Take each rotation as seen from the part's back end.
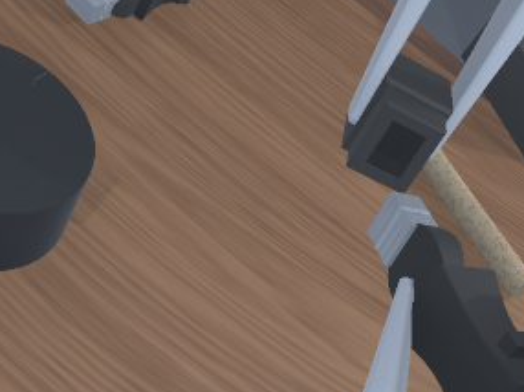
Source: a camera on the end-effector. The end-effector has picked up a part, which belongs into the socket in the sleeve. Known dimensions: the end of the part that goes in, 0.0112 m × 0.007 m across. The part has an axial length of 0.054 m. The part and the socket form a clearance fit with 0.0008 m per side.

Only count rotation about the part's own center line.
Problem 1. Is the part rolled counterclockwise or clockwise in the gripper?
Clockwise
